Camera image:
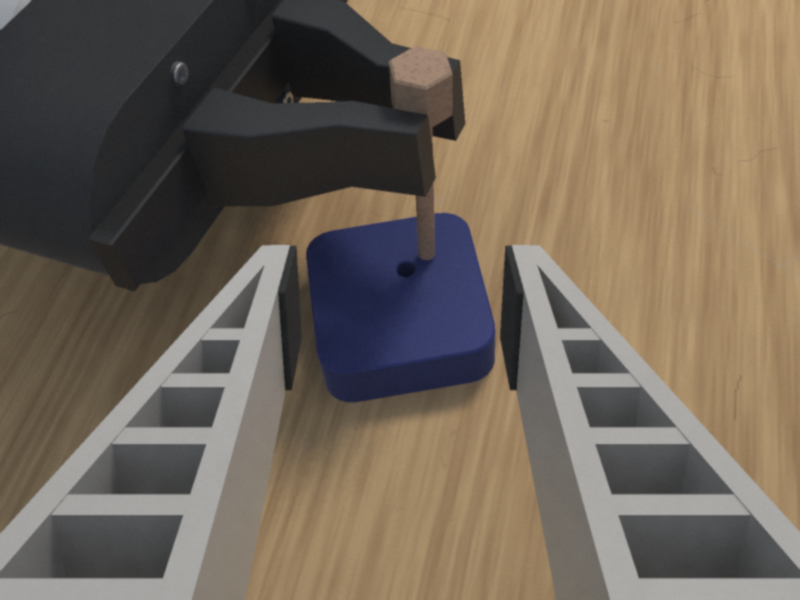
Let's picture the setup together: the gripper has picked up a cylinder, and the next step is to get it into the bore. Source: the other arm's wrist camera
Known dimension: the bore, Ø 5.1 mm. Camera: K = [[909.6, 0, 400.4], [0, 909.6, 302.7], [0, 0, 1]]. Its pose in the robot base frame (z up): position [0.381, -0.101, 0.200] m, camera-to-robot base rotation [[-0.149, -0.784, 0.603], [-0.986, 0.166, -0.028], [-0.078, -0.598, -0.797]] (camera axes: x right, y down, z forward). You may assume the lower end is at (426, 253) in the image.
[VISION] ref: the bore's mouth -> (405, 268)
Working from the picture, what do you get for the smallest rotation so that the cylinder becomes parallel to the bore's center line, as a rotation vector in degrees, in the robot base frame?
[-2, 1, 0]
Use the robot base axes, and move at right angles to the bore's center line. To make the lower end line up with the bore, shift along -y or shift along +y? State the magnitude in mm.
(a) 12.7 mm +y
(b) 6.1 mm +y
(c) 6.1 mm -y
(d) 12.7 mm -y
b
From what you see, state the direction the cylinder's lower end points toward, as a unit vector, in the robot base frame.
[0.02, 0.03, -1.00]
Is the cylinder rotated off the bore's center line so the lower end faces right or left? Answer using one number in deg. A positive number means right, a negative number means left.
-2
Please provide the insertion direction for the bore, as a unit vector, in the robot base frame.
[0.00, 0.00, -1.00]
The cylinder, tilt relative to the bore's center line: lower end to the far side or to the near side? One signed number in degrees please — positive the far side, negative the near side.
1
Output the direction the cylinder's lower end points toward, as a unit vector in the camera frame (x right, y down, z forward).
[0.04, 0.59, 0.81]
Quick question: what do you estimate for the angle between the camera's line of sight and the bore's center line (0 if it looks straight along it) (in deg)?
39°
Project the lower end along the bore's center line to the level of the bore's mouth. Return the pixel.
(426, 256)
